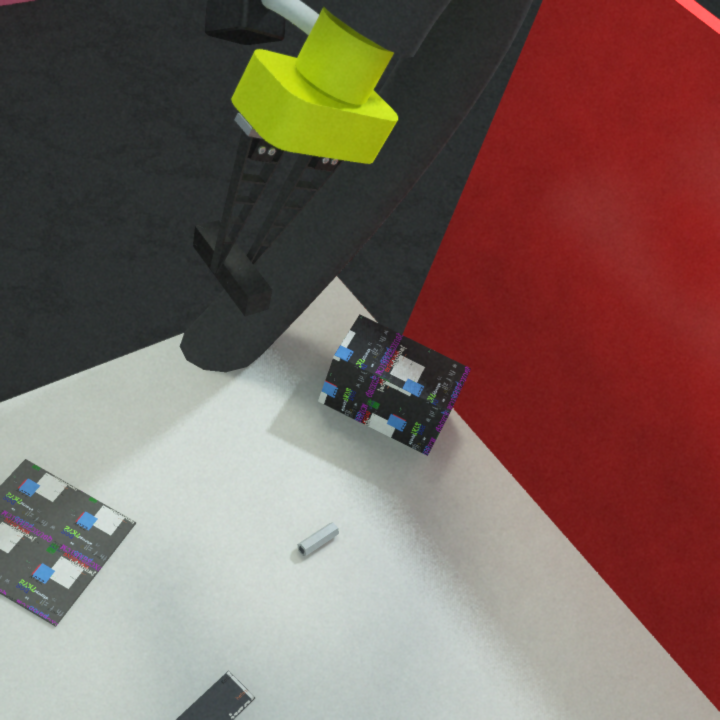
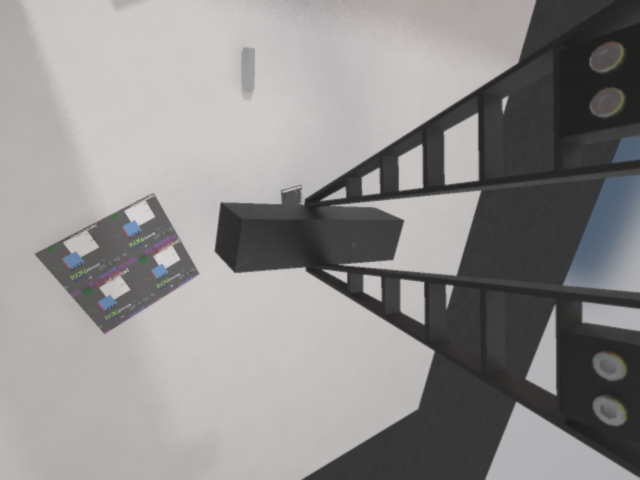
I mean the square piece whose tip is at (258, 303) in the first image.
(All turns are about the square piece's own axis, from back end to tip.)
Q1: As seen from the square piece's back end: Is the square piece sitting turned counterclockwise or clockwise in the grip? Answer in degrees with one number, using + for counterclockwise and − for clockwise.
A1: -20.6
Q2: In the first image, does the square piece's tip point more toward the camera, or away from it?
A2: Toward
